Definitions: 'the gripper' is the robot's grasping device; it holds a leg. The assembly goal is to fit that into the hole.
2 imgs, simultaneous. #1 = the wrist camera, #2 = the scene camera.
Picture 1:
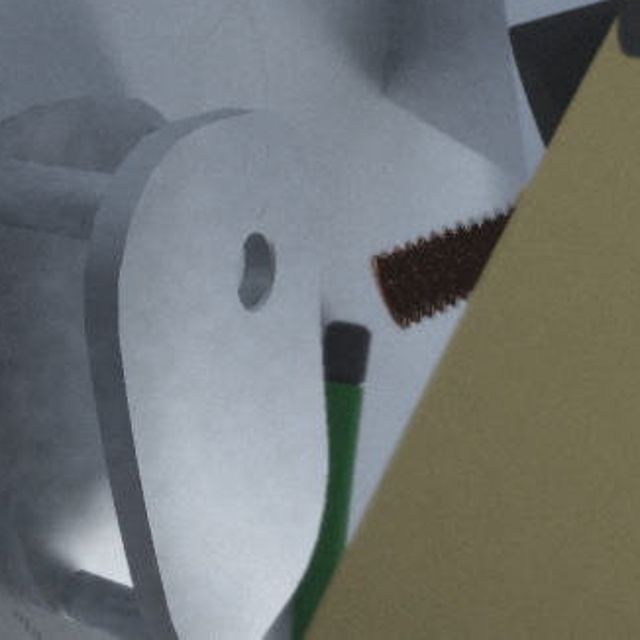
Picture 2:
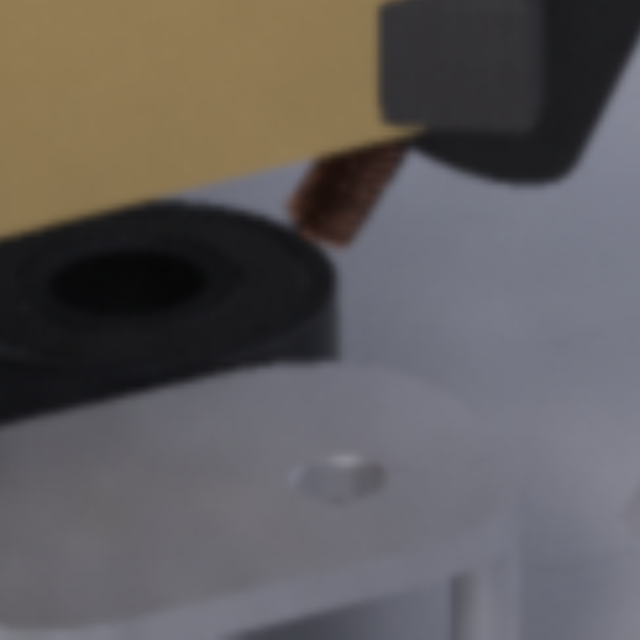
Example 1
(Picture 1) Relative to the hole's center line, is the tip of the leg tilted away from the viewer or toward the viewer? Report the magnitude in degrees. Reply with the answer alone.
Toward, 8°

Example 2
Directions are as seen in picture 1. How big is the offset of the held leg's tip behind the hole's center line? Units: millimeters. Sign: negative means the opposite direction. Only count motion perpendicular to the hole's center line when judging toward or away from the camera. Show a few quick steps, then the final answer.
Picture 1: tip at (386, 293), hole at (257, 270)
Picture 2: tip at (318, 224), hole at (338, 478)
Let g be the gap along the axis, d the offset away from picture 1's camera, and s the offset downward in picture 1
s ≈ 0.3 mm
In picture 1 it looks 9.3 mm out along the axis: 0.89 g + 0.46 d = 9.3
In picture 2 it looks 18.6 mm out along the axis: 0.9 g - 0.44 d - 0.04 s = 18.6
Solving: g = 15.7 mm, d = -10.2 mm
Final answer: -10.2

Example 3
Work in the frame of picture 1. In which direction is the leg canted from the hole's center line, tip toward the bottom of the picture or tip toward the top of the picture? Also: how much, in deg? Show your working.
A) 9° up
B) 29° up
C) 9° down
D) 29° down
Tip at (386, 293)
10 mm back along its center line: (515, 239)
If it were straight, that would be at (524, 310)
The difference has a component of 70.7 px toward the top of the picture
At about 14.4 px/mm, that's 70.7 / 14.4 = 4.9 mm
Its tail end leans asin(4.9 / 10) = 29° that way, so its tip points toward the bottom of the picture
Final answer: D
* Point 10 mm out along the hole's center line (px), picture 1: (361, 286)
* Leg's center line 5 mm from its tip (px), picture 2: (351, 172)
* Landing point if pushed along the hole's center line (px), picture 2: (322, 419)
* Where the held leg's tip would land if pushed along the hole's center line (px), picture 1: (197, 264)

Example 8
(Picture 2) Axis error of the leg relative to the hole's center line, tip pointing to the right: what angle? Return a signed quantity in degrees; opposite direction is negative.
-30

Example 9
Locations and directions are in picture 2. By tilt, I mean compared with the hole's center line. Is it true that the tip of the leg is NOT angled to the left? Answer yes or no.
no
